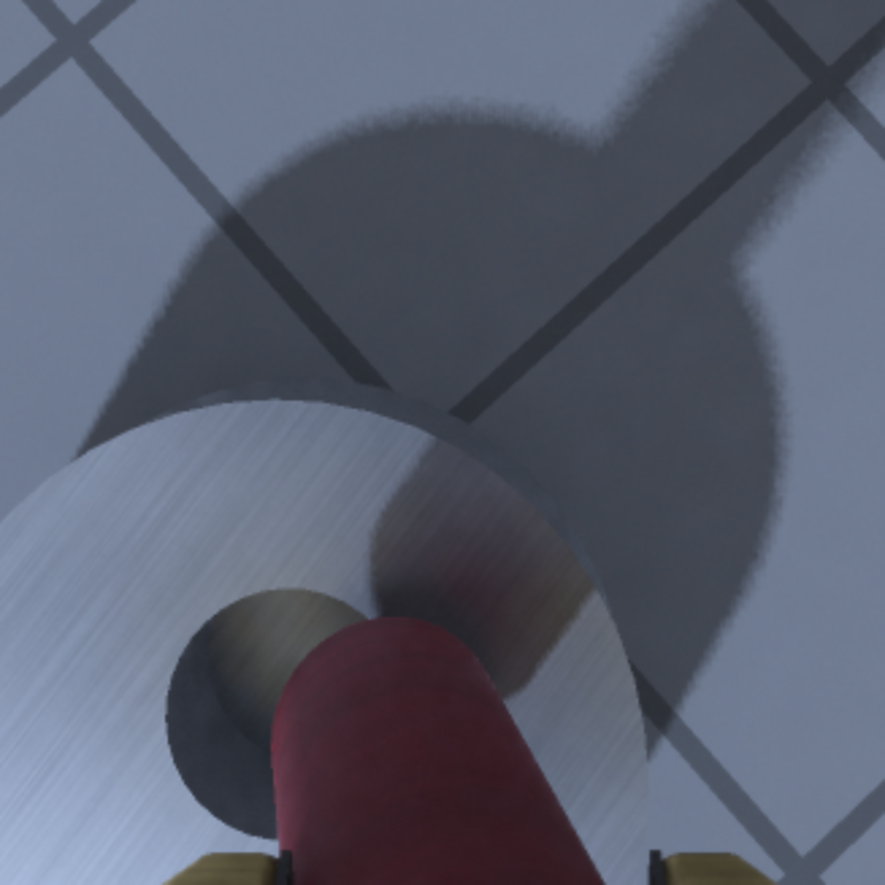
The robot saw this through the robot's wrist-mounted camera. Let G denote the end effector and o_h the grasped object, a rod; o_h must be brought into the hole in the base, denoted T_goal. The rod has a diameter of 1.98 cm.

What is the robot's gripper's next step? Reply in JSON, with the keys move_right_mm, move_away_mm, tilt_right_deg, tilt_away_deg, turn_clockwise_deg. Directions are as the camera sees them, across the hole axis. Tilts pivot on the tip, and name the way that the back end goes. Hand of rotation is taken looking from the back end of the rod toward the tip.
{"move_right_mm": -9.0, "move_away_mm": 3.6, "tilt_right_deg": -10, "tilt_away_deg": 2, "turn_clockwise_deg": 0}
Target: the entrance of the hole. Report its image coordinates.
(287, 713)
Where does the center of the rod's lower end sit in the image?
(387, 734)
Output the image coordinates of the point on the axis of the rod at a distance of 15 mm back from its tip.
(408, 804)
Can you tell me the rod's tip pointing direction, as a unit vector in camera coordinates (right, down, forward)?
[-0.18, 0.07, 0.98]
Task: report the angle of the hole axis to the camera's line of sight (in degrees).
19
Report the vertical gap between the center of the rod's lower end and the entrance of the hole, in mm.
7.8
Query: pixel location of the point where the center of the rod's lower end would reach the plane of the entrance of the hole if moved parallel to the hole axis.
(393, 705)
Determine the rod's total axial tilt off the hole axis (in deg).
10
